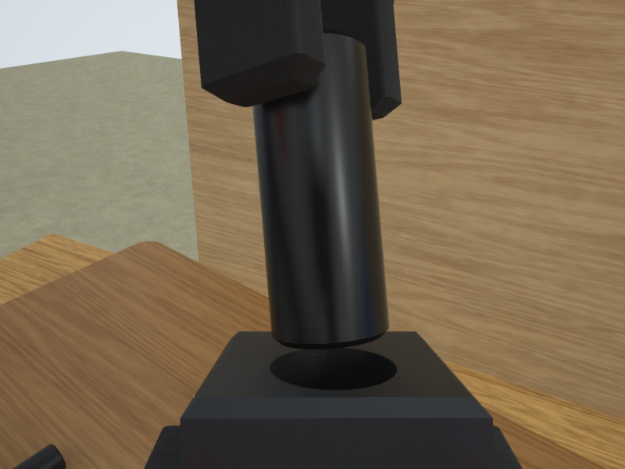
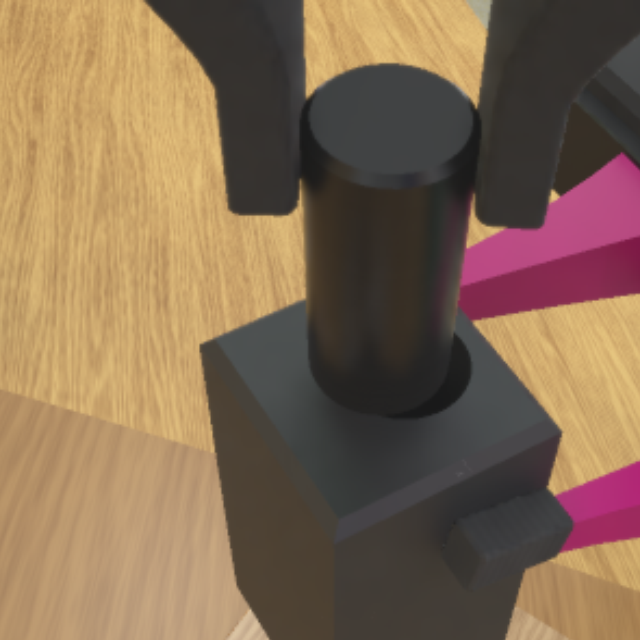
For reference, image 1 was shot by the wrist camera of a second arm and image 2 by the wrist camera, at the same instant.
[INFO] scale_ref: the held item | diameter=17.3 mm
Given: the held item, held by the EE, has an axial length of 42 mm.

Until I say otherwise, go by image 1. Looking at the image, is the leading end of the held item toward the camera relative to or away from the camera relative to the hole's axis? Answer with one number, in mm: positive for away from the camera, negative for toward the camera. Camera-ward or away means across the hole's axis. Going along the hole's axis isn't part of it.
3.7
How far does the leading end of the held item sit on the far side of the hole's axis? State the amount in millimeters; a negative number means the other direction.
3.7
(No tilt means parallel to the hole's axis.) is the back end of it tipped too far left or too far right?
left
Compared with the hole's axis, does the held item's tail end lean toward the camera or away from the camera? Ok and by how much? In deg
Away, 3 degrees
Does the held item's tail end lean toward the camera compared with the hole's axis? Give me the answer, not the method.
No
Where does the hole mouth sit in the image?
(333, 365)
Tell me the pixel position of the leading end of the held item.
(330, 335)
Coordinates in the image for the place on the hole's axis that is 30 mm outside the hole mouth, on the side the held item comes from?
(333, 149)
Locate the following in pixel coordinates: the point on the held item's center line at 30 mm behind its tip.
(313, 133)
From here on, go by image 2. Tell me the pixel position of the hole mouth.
(402, 364)
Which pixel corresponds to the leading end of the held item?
(378, 359)
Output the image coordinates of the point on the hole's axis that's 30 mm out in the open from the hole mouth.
(415, 188)
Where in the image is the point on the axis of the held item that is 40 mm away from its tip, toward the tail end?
(390, 130)
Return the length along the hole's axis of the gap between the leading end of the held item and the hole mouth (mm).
3.2 mm
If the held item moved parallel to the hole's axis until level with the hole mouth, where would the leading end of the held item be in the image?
(378, 376)
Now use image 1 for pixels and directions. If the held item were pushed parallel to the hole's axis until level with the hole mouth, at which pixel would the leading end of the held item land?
(330, 357)
